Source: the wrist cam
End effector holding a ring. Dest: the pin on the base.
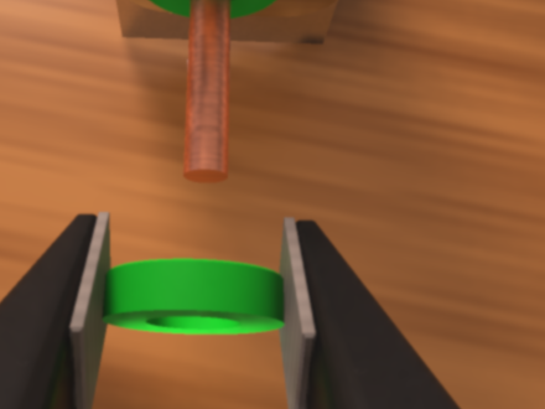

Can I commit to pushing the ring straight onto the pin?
Yes. It's lined up and straight, so push it straight on.
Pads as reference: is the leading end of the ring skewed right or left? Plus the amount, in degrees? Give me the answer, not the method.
0 degrees
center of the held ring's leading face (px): (194, 276)
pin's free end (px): (205, 176)
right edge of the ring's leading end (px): (283, 279)
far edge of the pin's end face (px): (205, 183)
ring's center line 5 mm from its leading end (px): (193, 316)
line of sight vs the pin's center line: 72 degrees
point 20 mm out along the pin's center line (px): (201, 326)
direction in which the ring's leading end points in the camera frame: [0.02, -0.92, 0.40]
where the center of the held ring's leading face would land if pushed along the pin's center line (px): (198, 175)
